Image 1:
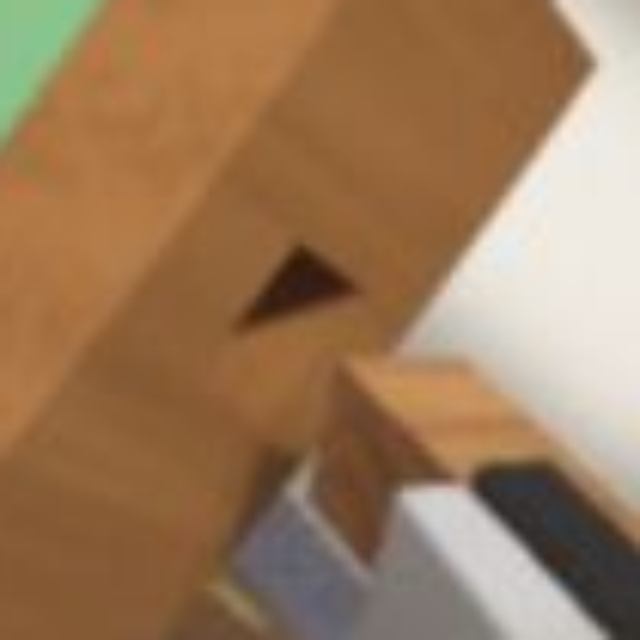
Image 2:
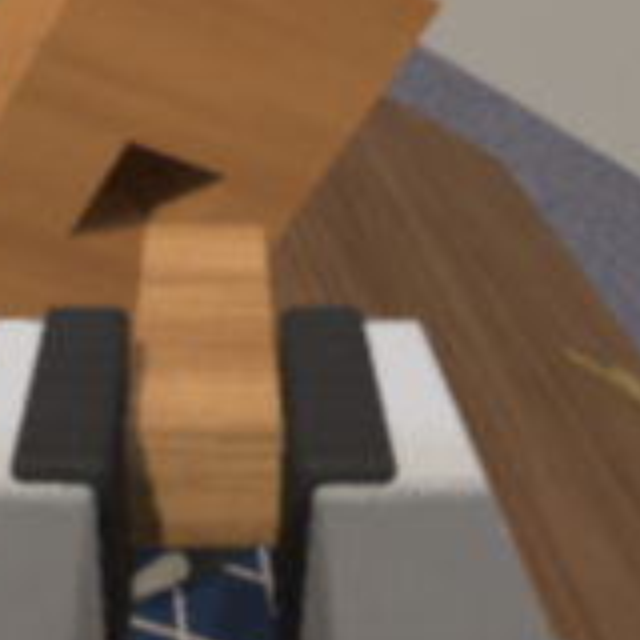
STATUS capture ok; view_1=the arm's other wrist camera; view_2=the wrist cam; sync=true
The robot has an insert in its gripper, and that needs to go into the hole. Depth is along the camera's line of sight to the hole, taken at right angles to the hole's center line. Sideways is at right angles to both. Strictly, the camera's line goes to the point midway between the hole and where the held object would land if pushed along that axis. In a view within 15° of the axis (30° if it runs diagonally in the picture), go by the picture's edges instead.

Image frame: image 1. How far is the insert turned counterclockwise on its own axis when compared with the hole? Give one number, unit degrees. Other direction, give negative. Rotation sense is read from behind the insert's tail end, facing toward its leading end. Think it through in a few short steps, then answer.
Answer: Across its leading end, its midline runs from (367, 495) to (402, 357)
Matched to the hole, that would run from (338, 487) to (432, 367)
So it's rolled about 31° counterclockwise
Answer: +31
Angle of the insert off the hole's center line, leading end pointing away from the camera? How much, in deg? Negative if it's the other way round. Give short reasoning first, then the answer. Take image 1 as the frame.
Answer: If it were straight, the insert would be seen about 64° from end-on
It's seen about 42° from end-on
Its tail end leans 64 - 42 = 22° closer to the camera, so its leading end points farther from the camera
Answer: +22
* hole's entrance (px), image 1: (282, 334)
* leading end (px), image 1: (385, 428)
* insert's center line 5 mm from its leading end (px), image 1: (421, 465)
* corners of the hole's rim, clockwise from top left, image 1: (298, 240), (365, 291), (265, 421), (192, 380)
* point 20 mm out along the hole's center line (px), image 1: (483, 527)
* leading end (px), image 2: (204, 276)
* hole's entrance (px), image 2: (148, 207)
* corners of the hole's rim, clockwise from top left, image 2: (128, 139), (228, 176), (166, 268), (66, 237)
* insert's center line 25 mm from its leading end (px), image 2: (203, 452)
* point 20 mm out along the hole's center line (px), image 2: (221, 354)
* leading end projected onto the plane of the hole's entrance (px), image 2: (173, 216)
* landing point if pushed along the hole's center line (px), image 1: (299, 346)
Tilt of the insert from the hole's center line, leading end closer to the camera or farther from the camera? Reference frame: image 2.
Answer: farther
